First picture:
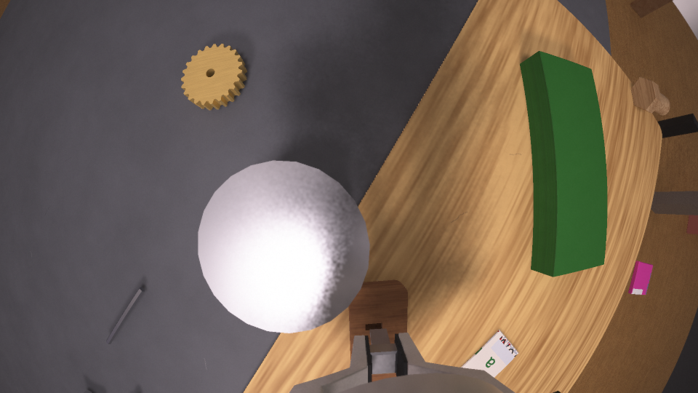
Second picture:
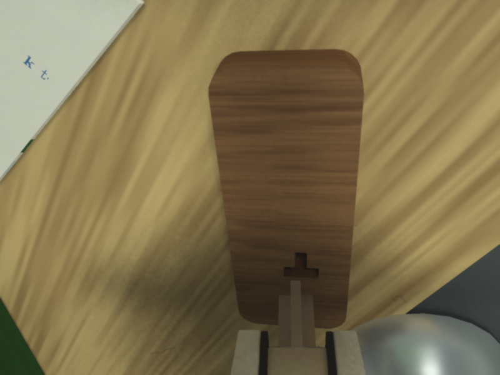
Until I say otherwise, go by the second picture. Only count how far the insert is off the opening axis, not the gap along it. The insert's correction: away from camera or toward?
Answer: Toward the camera.
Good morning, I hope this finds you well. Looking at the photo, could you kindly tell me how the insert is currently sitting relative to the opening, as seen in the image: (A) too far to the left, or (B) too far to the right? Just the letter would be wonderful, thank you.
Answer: A
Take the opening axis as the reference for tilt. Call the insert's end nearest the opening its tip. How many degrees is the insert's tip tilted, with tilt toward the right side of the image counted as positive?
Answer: -4.5°
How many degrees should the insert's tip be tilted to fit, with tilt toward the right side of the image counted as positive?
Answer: 4.5°
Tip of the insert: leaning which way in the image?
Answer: Left
